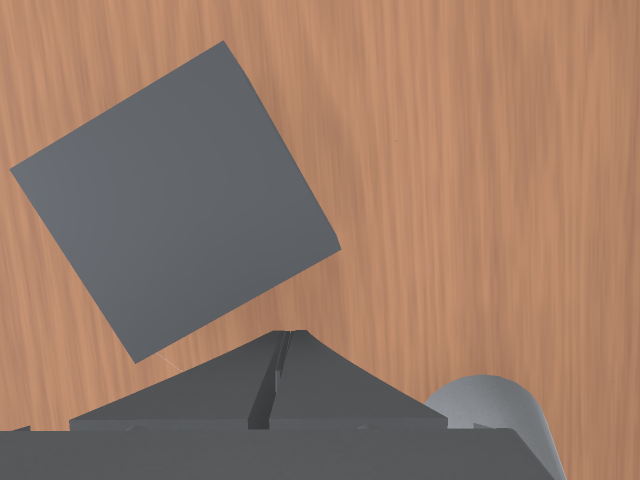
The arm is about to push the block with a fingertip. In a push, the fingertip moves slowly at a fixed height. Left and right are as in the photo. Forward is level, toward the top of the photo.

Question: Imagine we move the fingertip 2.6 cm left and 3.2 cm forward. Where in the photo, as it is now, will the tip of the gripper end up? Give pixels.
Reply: [206, 252]

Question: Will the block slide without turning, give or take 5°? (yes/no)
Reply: no
